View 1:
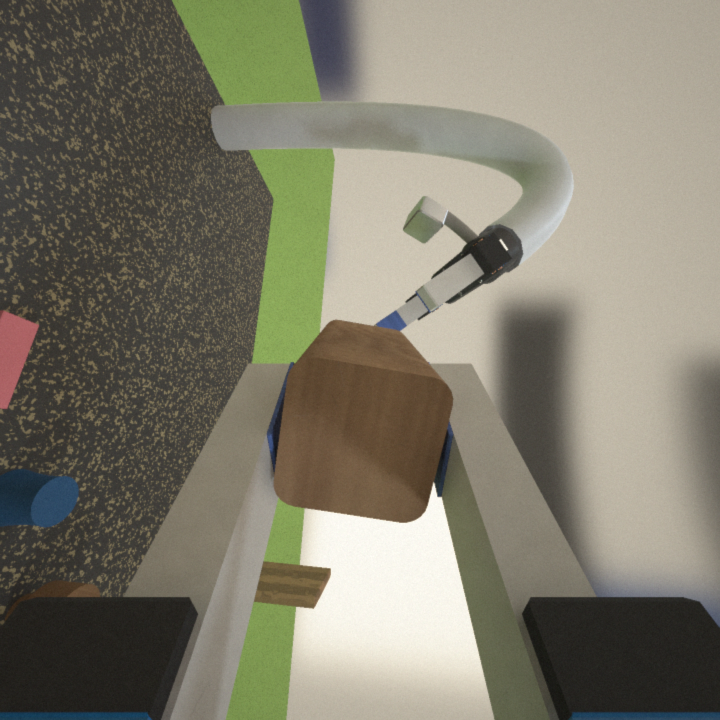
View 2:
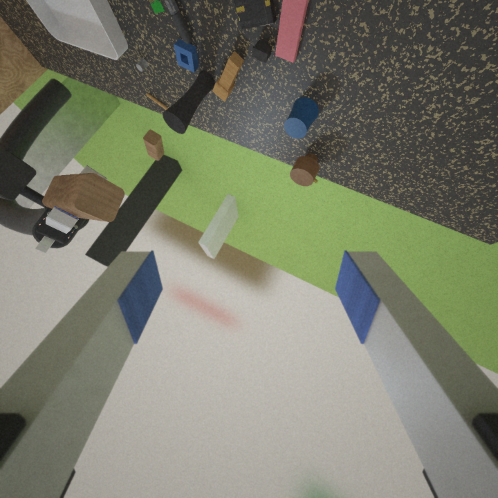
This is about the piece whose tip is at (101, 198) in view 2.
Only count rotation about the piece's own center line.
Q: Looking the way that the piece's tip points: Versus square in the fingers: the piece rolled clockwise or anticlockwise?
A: clockwise
